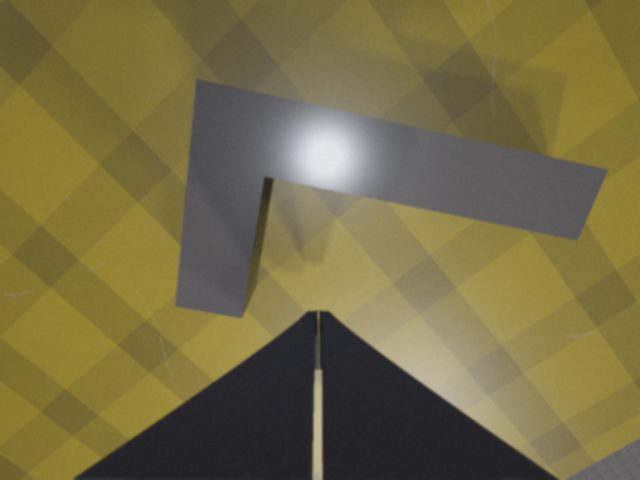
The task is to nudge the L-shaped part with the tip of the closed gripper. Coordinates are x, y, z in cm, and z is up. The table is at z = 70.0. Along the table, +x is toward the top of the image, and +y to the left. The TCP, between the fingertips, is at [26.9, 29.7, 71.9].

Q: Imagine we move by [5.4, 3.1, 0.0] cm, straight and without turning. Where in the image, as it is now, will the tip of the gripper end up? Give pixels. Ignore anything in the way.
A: [213, 164]

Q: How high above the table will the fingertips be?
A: 1.9 cm

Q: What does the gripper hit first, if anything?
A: The L-shaped part

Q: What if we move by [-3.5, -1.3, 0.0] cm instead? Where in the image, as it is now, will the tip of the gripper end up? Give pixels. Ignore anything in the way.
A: [354, 410]

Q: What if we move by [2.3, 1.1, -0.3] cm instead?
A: [284, 259]

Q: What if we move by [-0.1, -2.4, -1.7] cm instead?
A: [379, 304]
